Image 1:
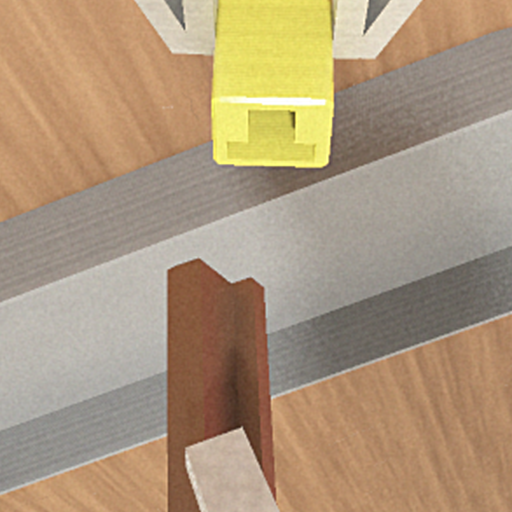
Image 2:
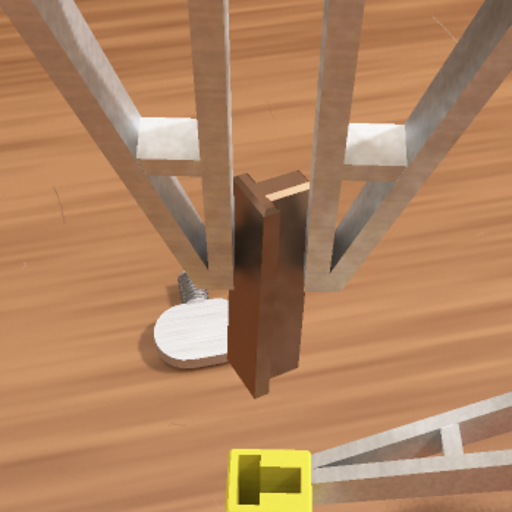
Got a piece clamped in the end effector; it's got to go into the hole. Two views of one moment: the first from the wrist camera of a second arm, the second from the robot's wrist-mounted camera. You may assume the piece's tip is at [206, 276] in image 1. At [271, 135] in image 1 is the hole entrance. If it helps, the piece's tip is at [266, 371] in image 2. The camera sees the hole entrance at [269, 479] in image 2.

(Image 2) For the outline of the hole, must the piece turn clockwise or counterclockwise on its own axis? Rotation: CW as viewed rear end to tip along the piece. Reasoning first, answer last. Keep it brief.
Across its tip, its midline runs from [244, 380] to [287, 363]
Matched to the hole, that would run from [241, 370] to [291, 372]
So it's rolled about 30° counterclockwise
Final answer: clockwise
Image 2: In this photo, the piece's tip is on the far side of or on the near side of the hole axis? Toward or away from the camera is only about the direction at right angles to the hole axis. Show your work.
Image 2: tip at [266, 371], hole at [269, 479]
Image 1: tip at [206, 276], hole at [271, 135]
Let g be the gap along the axis, d the offset away from image 2's camera, and s the offset to the right in image 2
s ≈ -0.8 mm
In image 2 it looks 14.6 mm out along the axis: 0.65 g + 0.76 d = 14.6
In image 1 it looks -5.8 mm across the axis (right is positive): -1.0 d = -5.8
Solving: g = 15.7 mm, d = 5.8 mm
Final answer: far side
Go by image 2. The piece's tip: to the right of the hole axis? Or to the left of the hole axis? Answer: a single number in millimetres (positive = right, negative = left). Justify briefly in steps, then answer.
Tip at [266, 371], hole at [269, 479]
Gap along the axis ≈ 15.7 mm
Pushed straight in, it lands at [264, 448]
Its miss has a component of 5.8 px left
Scale that way ≈ 6.91 px/mm
Offset = 5.8 / 6.91 = 0.8 mm
Final answer: -0.8
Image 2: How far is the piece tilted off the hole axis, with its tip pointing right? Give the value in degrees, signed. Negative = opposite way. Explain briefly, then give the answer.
Tip at [266, 371]
30 mm back along its center line: [276, 203]
If it were straight, that would be at [270, 191]
The difference has a component of 6.1 px right
At about 8.34 px/mm, that's 6.1 / 8.34 = 0.7 mm
Its rear end leans asin(0.7 / 30) = 1° that way, so its tip points left
Final answer: -1
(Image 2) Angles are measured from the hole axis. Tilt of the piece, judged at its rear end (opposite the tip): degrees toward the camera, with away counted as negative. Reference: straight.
4°
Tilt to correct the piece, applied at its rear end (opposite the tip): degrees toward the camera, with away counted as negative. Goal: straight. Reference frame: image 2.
-4°
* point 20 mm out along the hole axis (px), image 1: [266, 316]
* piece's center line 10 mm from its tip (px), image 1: [208, 376]
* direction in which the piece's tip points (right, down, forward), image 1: [-0.04, -0.77, 0.63]
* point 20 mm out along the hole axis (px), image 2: [272, 378]
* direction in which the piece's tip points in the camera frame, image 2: [-0.06, 0.74, 0.67]
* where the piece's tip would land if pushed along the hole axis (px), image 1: [214, 138]
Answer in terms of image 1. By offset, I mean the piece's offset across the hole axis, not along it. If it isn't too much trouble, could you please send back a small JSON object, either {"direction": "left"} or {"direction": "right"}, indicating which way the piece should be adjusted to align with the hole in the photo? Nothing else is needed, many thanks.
{"direction": "right"}
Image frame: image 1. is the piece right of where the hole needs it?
no
